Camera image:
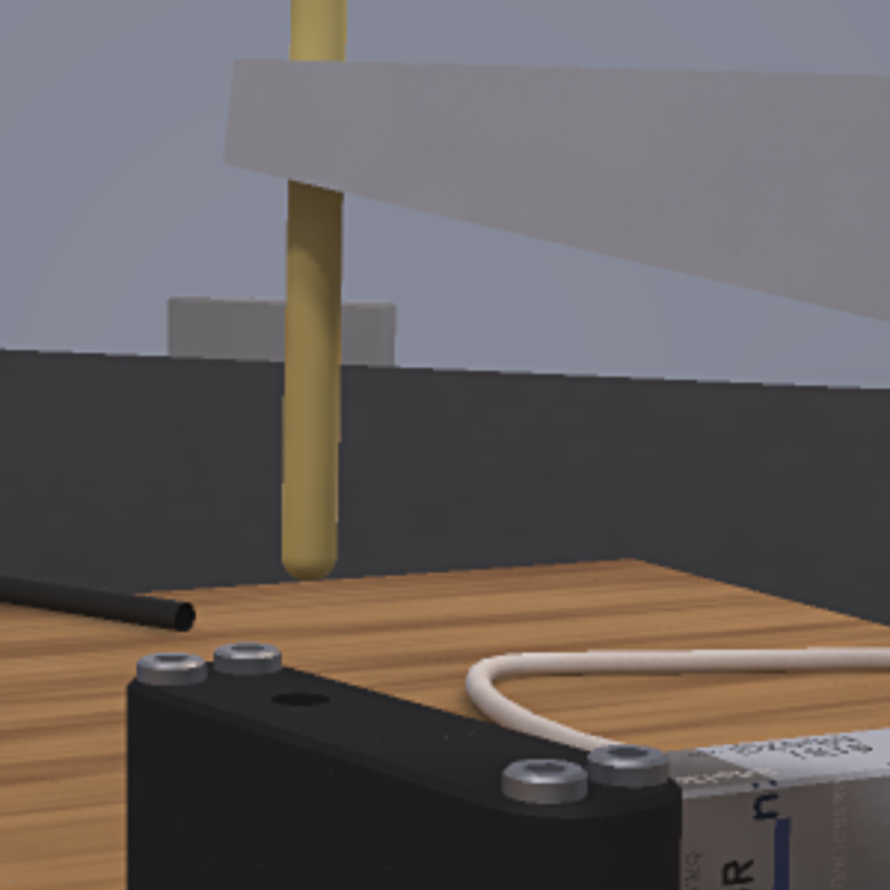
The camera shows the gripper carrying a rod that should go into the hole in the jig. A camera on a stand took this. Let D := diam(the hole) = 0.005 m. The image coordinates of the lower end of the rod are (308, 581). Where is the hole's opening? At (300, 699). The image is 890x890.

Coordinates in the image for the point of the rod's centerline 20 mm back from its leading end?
(312, 340)
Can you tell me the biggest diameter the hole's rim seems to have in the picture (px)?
59
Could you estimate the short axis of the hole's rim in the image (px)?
12
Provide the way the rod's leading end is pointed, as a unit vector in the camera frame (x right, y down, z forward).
[-0.02, 1.00, 0.07]
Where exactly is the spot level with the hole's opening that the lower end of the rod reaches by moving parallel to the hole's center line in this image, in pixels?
(307, 700)
